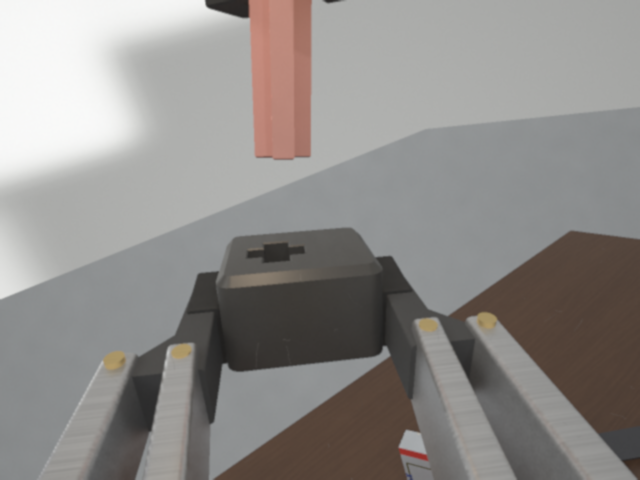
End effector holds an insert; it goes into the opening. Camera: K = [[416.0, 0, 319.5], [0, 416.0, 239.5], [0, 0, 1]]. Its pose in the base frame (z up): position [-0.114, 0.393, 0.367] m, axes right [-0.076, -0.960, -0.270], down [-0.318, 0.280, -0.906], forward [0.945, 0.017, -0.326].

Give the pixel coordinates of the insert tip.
[282, 156]
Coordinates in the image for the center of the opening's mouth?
[276, 251]
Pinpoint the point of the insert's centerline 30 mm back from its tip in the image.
[280, 37]
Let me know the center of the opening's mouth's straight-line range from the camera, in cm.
12.6 cm
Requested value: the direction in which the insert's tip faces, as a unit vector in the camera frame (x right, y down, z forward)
[-0.01, 0.95, 0.31]
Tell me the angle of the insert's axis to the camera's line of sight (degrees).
83°
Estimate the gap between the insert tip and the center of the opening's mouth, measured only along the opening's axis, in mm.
28.2 mm
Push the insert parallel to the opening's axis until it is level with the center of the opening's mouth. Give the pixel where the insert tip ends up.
[290, 252]
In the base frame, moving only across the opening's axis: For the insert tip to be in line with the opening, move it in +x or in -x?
+x
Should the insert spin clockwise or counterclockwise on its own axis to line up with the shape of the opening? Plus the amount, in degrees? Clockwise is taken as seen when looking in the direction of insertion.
0°
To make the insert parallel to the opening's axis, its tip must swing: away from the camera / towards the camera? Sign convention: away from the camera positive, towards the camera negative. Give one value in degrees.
0
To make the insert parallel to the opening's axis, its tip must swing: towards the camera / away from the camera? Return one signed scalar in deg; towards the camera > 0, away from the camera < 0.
0
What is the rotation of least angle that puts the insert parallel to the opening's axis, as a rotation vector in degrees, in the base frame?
[-4, 0, 0]
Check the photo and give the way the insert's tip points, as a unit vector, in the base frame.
[0.00, 0.28, -0.96]
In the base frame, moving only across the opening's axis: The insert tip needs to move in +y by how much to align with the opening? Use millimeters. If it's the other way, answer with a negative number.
4.1
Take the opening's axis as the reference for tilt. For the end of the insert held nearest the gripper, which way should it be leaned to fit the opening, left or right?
left
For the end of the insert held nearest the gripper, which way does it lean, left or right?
right
